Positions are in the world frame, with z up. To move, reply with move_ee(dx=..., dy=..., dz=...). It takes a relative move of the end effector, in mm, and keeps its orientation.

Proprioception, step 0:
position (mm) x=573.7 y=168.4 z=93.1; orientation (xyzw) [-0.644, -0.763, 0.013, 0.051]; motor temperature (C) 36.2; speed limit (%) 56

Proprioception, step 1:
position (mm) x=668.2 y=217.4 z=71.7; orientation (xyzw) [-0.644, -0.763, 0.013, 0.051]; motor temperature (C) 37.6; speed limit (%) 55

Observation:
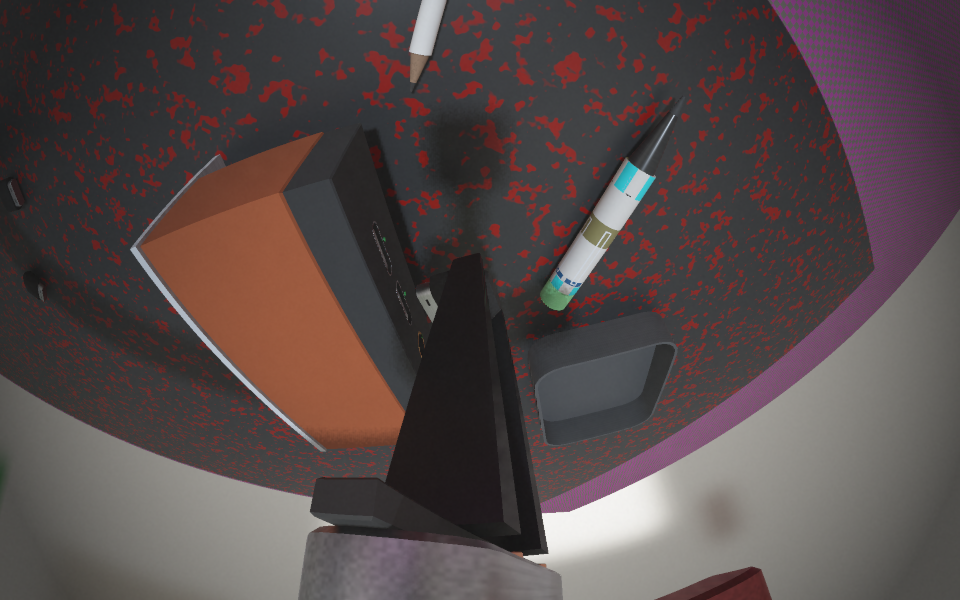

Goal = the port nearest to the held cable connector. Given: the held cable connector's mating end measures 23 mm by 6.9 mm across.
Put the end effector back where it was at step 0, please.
move_ee(dx=-94.5, dy=-49.0, dz=21.4)
